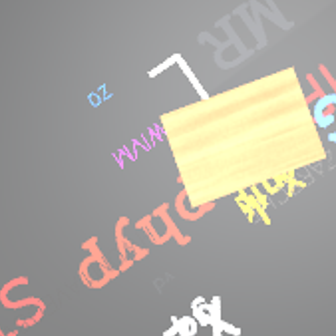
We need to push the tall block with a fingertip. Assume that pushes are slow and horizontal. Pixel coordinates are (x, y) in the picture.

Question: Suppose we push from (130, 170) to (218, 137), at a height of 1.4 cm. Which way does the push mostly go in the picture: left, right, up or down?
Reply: right

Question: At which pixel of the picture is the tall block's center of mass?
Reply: (242, 131)

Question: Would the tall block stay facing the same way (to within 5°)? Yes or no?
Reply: Yes
